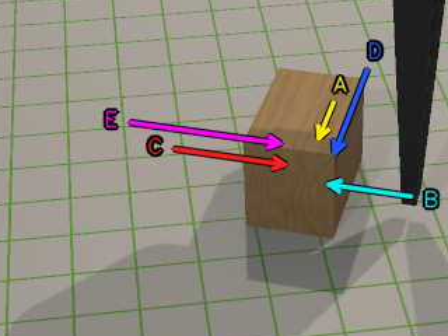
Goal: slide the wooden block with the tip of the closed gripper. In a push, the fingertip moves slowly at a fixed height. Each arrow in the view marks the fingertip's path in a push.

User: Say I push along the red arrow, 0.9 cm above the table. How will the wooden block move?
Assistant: It slides along with almost no turn.
